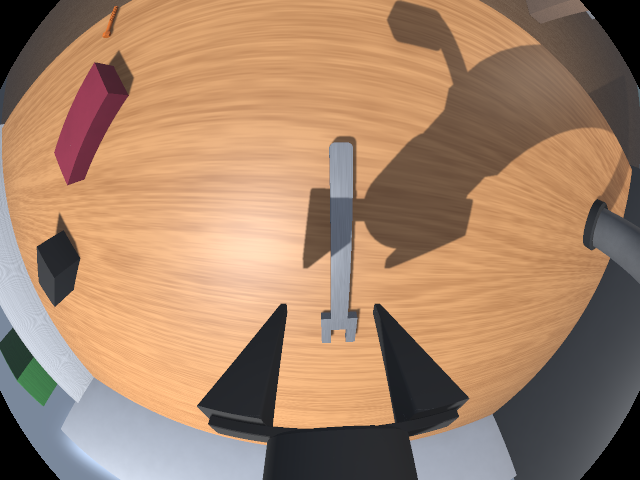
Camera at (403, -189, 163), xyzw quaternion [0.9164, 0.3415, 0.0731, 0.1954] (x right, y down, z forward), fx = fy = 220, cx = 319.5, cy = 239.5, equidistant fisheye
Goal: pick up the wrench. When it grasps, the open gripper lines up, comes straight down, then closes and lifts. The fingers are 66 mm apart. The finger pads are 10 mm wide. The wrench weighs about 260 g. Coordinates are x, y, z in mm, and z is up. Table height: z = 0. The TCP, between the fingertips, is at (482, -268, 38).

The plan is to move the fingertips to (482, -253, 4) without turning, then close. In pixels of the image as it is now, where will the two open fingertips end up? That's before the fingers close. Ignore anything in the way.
(302, 270) and (378, 270)

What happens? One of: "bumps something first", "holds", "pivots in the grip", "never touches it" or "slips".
holds

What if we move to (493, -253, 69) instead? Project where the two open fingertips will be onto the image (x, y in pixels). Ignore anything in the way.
(309, 335) and (409, 331)

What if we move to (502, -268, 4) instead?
(308, 293) and (379, 293)

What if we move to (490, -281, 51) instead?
(284, 332) and (371, 332)

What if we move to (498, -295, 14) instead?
(286, 314) and (358, 315)
